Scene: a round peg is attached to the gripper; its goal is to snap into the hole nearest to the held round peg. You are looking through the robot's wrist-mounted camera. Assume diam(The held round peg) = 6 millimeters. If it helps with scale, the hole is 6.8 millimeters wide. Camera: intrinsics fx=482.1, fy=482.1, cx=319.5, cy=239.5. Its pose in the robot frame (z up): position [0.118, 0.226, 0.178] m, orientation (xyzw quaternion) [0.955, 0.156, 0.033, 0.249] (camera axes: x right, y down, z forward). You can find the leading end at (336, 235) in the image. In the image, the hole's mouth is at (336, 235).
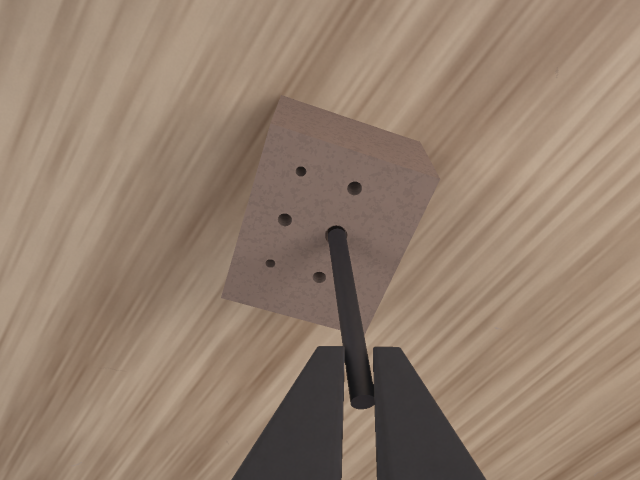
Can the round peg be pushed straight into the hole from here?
Not yet. Swing the round peg's tail end 5 degrees to the left and 10 degrees toward the viewer, pivoting on its leading end. Then slide it straight in.
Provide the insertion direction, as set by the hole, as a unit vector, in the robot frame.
[0.00, 0.00, -1.00]
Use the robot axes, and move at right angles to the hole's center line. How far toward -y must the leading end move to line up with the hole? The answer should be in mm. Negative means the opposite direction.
0.2
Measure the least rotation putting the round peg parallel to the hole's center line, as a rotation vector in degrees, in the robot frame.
[-8, -8, 0]
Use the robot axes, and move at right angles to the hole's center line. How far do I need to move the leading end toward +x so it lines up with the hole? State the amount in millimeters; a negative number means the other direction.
-0.2
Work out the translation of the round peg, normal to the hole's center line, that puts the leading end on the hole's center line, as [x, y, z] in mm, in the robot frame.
[-0.2, -0.2, 0.0]
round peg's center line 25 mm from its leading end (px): (345, 289)
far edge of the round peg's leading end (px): (336, 242)
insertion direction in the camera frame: [0.01, -0.49, 0.87]
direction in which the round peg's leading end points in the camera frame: [-0.07, -0.63, 0.77]
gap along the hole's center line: 0.7 mm
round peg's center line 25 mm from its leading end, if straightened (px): (338, 277)
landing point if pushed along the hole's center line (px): (336, 234)
